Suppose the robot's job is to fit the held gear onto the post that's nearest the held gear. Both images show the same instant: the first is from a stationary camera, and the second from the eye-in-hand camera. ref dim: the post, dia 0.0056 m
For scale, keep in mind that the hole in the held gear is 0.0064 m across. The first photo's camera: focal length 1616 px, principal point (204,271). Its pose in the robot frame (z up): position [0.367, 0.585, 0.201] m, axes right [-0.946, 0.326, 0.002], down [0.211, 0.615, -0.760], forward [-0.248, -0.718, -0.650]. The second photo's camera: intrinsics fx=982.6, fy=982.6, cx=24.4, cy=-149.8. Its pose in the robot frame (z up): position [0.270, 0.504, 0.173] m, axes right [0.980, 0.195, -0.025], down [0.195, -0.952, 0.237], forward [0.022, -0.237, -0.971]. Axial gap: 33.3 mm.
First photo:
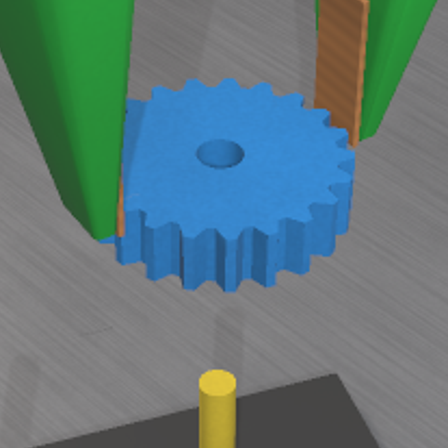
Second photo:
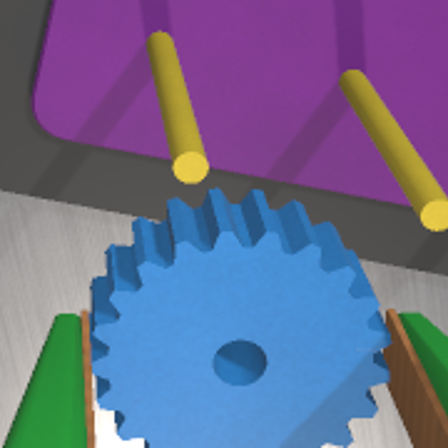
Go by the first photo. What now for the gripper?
It's lined up and straight, so slide it straight on.
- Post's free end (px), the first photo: (217,382)
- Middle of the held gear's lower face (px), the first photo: (219,205)
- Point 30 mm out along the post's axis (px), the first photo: (219,224)
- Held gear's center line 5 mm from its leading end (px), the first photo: (219,175)
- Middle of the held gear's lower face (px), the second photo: (227,312)
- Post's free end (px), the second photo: (190,167)
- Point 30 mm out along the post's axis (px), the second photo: (223,295)
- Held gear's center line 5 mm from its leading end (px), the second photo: (234,341)
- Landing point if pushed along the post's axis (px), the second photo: (190,167)
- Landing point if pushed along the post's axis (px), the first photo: (217,382)
